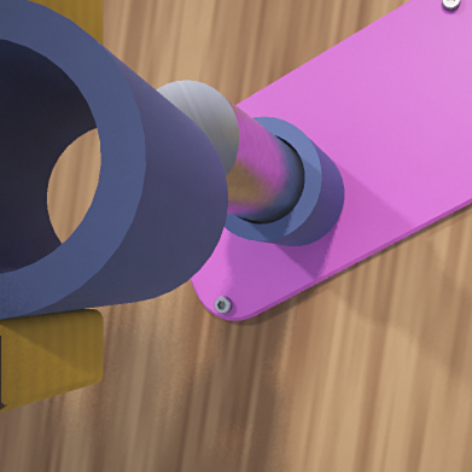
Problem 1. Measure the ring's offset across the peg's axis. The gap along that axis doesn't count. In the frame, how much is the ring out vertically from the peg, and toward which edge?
9 mm, toward the bottom edge
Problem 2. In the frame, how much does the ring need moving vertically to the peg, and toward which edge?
9 mm, toward the top edge
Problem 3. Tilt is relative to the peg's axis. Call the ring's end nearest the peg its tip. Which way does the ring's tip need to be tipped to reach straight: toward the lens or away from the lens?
Toward the lens, by 9°.
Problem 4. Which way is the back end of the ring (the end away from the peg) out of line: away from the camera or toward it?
Toward it
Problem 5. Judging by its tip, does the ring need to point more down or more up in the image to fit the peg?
up
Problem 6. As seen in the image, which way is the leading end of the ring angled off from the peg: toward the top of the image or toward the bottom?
bottom
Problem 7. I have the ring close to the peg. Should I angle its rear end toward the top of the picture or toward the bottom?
Bottom
